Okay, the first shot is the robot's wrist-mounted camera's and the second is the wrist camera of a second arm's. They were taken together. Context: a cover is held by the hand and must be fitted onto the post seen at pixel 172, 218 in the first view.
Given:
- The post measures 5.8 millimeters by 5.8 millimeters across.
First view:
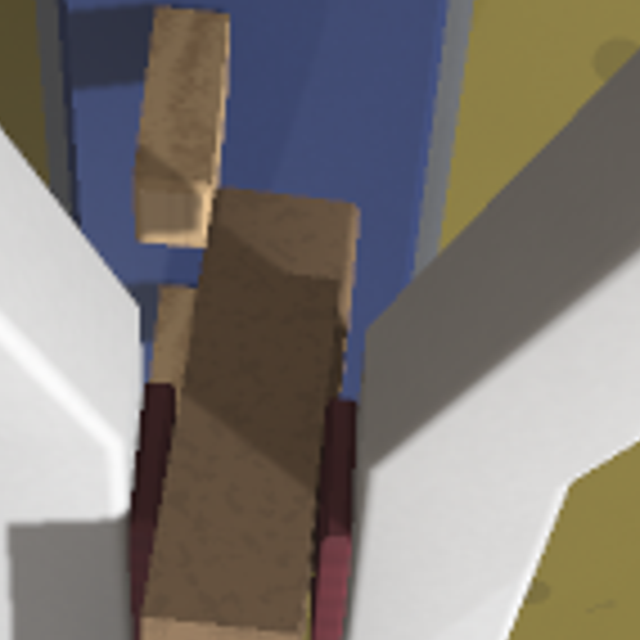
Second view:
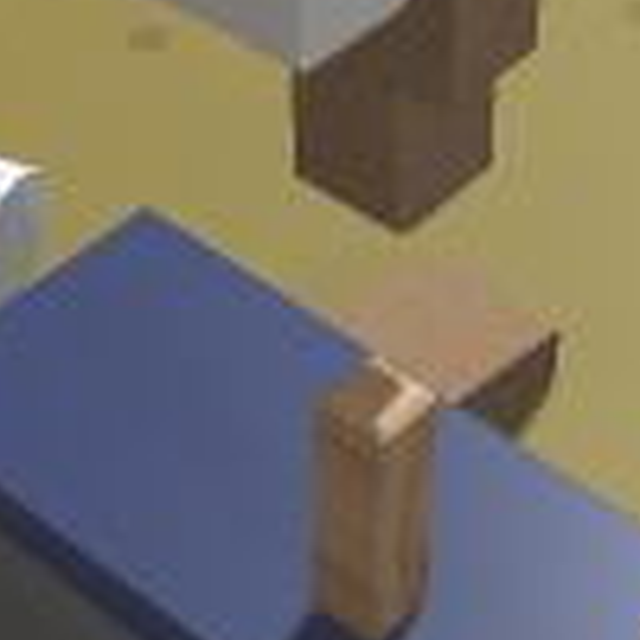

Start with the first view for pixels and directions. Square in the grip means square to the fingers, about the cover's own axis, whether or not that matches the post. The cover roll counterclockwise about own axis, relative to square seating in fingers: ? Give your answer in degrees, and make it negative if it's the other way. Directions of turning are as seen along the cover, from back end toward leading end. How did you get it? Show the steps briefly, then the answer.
Across its leading end, its midline runs from (213, 243) to (355, 261)
Square in the fingers, that would run from (213, 244) to (355, 261)
So it's rolled about 0°
Answer: 0

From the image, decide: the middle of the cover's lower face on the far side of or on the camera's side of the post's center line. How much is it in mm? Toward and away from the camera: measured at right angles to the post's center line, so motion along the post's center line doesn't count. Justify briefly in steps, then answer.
The first view: leading end at (284, 252), post at (172, 218)
The second view: leading end at (394, 170), post at (377, 392)
Let g be the gap along the axis, d the offset away from the first view's camera, and s the offset to the right in the first view
s ≈ 8.2 mm
In the first view it looks 0.9 mm out along the axis: 0.64 g + 0.77 d - 0.03 s = 0.9
In the second view it looks 14.7 mm out along the axis: 0.7 g - 0.49 d + 0.53 s = 14.7
Solving: g = 10.0 mm, d = -6.8 mm
Answer: camera's side, 6.8 mm

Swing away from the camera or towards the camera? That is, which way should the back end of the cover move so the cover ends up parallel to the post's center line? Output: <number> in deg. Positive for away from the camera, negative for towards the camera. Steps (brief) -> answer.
Leading end at (284, 252)
30 mm back along its center line: (238, 578)
If it were straight, that would be at (260, 587)
The difference has a component of 6.0 px towards the camera
At about 10.82 px/mm, that's 6.0 / 10.82 = 0.6 mm
Its back end leans asin(0.6 / 30) = 1° that way, so its leading end points away from the camera
Answer: 1

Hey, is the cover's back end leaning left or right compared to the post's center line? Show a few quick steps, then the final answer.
Leading end at (284, 252)
30 mm back along its center line: (238, 578)
If it were straight, that would be at (260, 587)
The difference has a component of 23.2 px left
At about 16.51 px/mm, that's 23.2 / 16.51 = 1.4 mm
Its back end leans asin(1.4 / 30) = 3° that way, so its leading end points right
Answer: left
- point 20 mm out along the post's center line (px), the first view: (149, 413)
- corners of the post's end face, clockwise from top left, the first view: (140, 190), (203, 196), (202, 246), (142, 241)
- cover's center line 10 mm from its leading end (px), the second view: (392, 54)
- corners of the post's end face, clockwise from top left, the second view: (328, 394), (374, 357), (426, 391), (380, 428)
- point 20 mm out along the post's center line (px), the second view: (387, 161)
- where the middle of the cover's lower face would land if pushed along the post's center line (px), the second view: (389, 281)
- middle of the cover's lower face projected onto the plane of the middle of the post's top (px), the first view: (291, 156)
